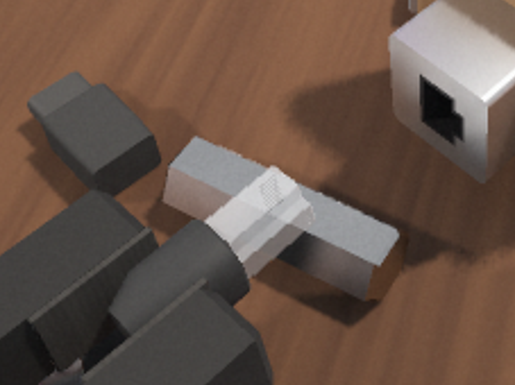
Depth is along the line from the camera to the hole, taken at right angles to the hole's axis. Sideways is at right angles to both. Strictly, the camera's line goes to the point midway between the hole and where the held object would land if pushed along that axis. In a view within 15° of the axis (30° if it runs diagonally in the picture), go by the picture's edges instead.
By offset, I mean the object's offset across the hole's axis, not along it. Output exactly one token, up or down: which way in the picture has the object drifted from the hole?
up
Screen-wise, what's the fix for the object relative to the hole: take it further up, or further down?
Take it further down on the screen.
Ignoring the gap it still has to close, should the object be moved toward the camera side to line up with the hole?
Yes
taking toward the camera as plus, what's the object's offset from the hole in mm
-1.6 mm
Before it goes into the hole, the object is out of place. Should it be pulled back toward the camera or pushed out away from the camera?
Pulled back
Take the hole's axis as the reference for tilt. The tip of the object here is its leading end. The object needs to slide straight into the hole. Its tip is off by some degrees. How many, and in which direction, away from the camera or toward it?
3 degrees, toward the camera.
